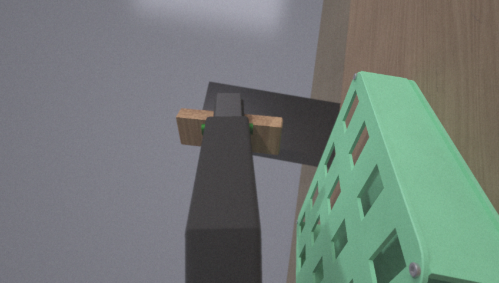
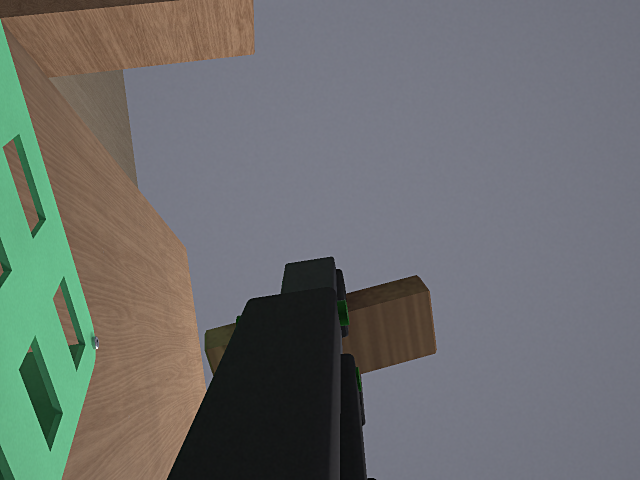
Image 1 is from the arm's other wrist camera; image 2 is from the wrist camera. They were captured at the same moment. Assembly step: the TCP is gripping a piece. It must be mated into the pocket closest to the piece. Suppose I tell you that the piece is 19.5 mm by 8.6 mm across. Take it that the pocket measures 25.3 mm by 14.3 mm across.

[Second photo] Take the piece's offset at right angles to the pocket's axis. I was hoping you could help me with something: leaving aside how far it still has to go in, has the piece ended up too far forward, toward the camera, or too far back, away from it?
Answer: forward

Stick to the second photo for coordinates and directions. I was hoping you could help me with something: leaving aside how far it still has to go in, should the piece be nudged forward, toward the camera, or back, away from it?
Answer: back

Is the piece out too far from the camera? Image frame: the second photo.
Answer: No

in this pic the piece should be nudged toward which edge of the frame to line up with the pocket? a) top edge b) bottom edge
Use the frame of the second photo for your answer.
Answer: a

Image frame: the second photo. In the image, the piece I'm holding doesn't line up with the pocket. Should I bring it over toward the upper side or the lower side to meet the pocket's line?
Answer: upper

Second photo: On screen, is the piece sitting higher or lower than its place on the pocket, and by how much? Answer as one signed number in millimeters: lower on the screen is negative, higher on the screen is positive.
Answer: -2.4 mm

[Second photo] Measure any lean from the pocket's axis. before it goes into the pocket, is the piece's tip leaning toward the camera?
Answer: no

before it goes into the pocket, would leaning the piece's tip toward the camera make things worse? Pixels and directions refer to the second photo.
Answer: no

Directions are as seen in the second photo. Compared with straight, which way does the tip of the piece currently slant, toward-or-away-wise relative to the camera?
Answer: Away from the camera

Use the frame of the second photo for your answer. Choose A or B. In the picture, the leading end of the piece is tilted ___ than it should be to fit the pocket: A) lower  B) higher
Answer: A

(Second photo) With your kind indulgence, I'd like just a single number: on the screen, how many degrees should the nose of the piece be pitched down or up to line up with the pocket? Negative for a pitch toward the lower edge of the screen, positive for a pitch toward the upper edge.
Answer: +5°

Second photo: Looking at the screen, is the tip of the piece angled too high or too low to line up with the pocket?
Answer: Too low
